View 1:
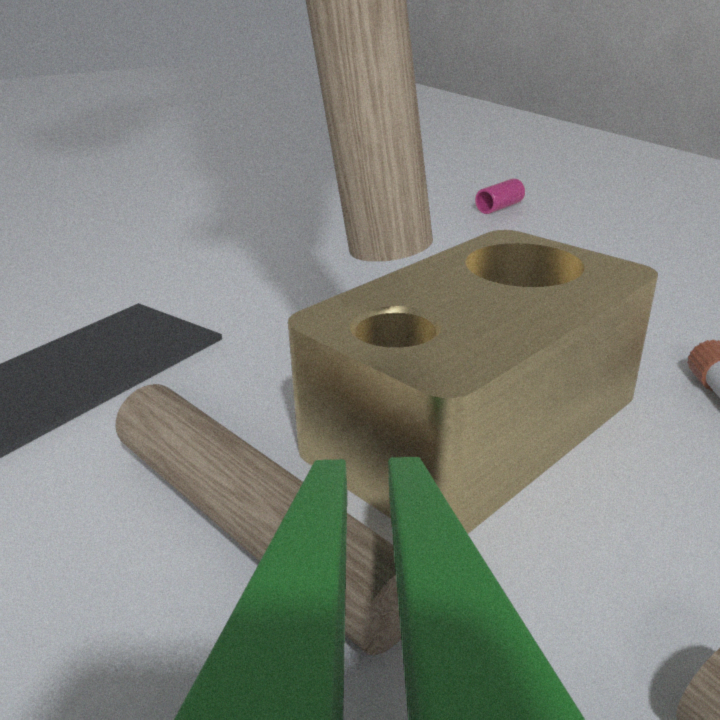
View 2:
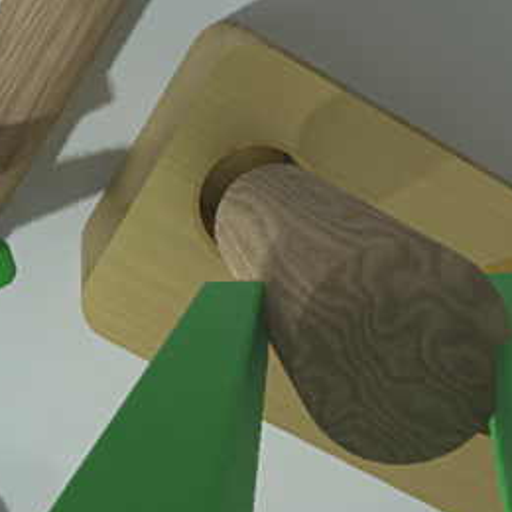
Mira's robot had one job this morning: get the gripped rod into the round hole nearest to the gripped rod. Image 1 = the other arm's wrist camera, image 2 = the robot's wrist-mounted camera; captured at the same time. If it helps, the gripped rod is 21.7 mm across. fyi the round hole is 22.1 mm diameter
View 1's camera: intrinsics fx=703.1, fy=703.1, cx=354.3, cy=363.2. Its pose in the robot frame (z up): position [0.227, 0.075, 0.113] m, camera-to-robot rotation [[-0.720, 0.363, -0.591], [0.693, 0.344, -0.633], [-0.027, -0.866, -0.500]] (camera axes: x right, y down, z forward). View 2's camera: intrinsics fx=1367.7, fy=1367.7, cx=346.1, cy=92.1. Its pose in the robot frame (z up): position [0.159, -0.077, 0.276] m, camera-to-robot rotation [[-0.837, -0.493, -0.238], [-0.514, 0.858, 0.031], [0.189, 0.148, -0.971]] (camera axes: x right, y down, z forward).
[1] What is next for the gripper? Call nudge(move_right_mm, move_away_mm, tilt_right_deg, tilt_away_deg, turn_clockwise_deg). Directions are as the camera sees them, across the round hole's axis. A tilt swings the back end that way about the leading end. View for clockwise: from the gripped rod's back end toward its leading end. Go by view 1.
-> nudge(1.2, -0.9, 8, 0, 0)
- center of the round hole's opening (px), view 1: (395, 325)
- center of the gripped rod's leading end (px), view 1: (390, 245)
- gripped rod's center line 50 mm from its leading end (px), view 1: (360, 34)
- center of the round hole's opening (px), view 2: (258, 204)
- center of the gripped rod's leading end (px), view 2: (278, 226)
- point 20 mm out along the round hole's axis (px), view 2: (272, 230)
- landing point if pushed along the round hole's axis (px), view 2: (261, 197)
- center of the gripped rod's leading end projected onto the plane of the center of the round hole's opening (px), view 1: (390, 324)
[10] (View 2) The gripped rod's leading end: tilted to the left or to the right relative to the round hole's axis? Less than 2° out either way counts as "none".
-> none
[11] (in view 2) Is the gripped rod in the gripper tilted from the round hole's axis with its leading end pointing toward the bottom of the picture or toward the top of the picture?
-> down
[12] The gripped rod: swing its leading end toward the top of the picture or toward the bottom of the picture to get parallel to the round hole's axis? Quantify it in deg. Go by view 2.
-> up, 8°
